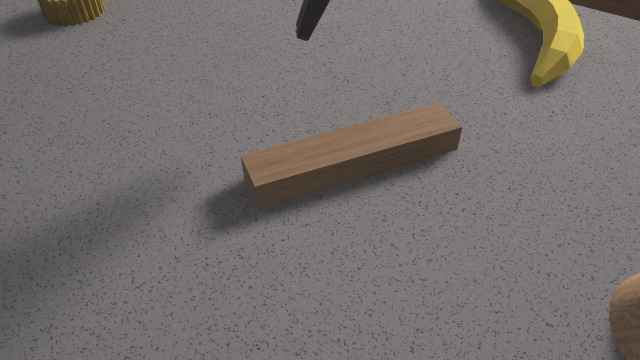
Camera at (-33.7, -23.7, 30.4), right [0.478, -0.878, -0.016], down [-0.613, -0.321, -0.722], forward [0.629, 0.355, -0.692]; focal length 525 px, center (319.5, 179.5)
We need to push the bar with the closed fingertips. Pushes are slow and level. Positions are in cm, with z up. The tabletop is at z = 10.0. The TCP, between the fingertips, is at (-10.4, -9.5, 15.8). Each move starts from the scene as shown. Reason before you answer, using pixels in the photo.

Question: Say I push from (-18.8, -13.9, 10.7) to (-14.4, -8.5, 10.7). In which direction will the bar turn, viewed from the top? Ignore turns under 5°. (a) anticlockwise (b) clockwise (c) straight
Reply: Center of mass: (353, 152)
Path: (297, 218) to (256, 138)
Looking along the push, its line passes 4.7 cm left of the center of mass.
Pushing on the left turns it clockwise.
Answer: b

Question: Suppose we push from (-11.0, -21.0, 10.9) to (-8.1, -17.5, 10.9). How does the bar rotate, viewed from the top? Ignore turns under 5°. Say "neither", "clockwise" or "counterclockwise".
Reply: Center of mass: (353, 152)
Path: (481, 166) to (437, 120)
Looking along the push, its line passes 5.9 cm right of the center of mass.
Pushing on the right turns it counterclockwise.
Answer: counterclockwise

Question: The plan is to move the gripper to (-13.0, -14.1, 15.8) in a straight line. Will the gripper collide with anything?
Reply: Path of the gripper's tip: (301, 34) to (354, 76)
Height above the table: 5.8 cm to 5.8 cm
Nothing is in the way.
Answer: No.

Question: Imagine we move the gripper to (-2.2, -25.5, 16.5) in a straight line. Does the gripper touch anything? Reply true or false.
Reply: Path of the gripper's tip: (301, 34) to (627, 21)
Height above the table: 5.8 cm to 6.5 cm
Nothing is in the way.
Answer: false

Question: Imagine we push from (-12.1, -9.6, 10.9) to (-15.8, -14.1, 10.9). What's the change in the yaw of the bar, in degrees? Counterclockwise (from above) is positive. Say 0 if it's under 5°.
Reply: Center of mass: (353, 152)
Path: (291, 119) to (328, 180)
Looking along the push, its line passes 2.2 cm right of the center of mass.
Pushing on the right turns it counterclockwise.
Answer: 34

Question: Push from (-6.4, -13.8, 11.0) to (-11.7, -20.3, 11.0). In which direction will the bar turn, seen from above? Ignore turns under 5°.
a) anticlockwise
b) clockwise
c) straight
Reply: Center of mass: (353, 152)
Path: (392, 88) to (465, 169)
Looking along the push, its line passes 4.8 cm left of the center of mass.
Pushing on the left turns it clockwise.
Answer: b
